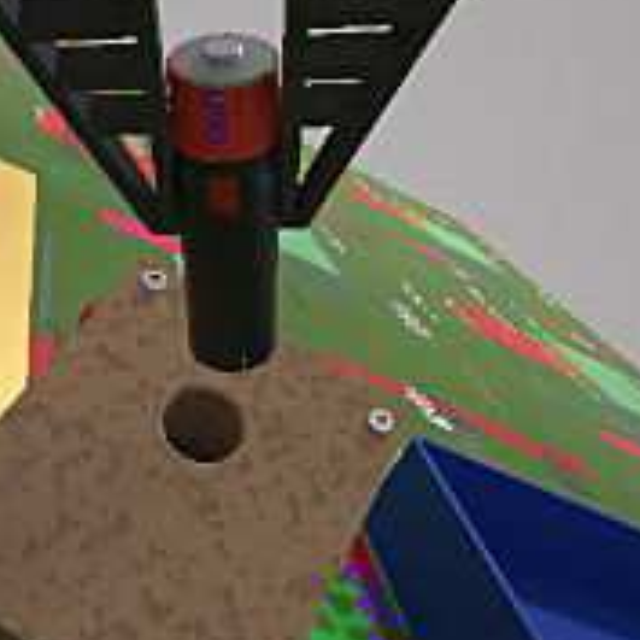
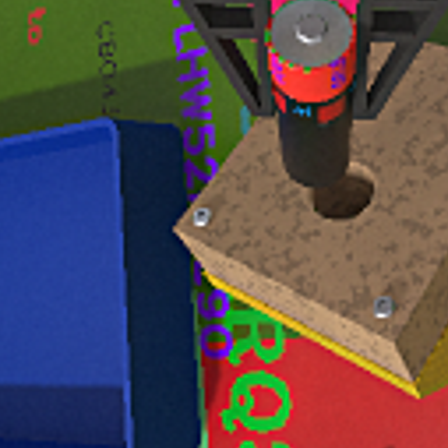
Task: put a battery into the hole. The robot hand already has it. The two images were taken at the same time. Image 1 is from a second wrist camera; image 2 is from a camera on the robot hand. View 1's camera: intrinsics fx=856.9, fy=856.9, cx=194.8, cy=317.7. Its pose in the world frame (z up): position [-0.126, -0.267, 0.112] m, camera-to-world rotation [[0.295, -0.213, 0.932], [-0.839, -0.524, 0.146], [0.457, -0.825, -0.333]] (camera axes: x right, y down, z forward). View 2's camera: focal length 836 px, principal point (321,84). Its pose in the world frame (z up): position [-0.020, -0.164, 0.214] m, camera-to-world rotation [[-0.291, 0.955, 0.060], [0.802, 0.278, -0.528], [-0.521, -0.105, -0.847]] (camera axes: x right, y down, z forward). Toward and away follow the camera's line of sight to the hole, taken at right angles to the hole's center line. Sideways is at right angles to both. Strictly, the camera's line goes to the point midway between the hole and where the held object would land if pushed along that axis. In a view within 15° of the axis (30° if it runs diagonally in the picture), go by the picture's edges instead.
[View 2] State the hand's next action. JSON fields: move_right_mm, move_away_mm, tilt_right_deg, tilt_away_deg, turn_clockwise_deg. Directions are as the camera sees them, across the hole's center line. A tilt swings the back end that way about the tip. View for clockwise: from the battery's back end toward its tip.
{"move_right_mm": 2.1, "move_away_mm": 4.1, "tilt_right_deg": -9, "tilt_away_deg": 17, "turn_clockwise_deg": 0}
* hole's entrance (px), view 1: (203,423)
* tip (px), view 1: (232,342)
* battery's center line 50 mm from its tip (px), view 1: (222,57)
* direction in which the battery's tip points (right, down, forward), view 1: [0.05, 0.72, 0.69]
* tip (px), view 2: (316,157)
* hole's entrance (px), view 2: (342,190)
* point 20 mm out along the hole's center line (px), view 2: (319,140)
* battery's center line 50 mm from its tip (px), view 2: (311,31)
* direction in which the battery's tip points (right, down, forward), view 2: [0.01, 0.47, 0.88]
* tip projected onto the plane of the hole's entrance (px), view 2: (340,208)
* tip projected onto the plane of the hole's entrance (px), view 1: (205,401)

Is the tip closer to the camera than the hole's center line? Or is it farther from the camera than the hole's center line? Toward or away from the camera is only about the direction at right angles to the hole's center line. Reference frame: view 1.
farther

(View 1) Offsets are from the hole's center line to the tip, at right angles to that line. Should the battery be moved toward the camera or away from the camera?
toward the camera
